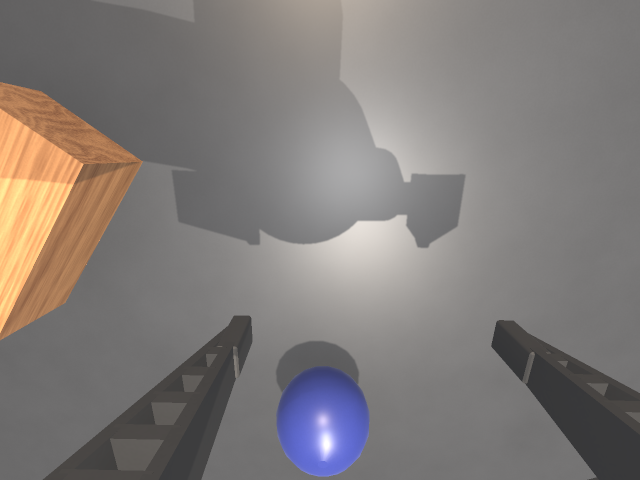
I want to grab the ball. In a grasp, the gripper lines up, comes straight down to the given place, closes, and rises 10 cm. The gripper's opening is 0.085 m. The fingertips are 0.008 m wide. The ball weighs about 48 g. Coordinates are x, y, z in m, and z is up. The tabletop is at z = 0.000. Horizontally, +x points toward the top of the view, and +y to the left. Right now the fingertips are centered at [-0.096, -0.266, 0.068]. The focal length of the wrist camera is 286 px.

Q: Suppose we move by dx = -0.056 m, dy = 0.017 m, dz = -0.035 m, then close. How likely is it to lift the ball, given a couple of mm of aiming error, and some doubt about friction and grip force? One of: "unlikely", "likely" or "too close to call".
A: unlikely
